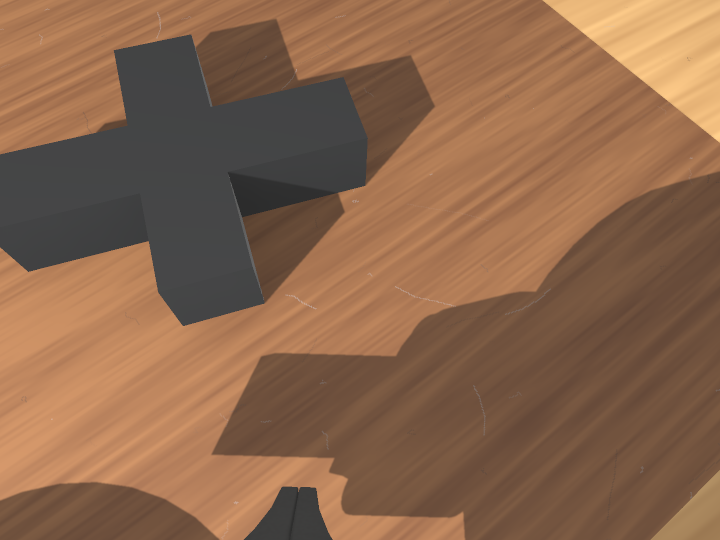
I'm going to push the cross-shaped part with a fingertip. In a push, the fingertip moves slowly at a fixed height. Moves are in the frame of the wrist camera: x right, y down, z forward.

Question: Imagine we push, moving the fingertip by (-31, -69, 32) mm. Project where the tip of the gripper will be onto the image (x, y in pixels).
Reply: (189, 184)

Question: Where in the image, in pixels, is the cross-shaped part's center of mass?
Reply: (187, 173)

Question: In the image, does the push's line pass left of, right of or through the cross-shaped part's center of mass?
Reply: Through it

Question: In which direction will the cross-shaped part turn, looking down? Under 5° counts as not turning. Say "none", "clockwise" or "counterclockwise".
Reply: none

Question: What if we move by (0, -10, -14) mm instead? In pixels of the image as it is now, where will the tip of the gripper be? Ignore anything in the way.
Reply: (290, 478)
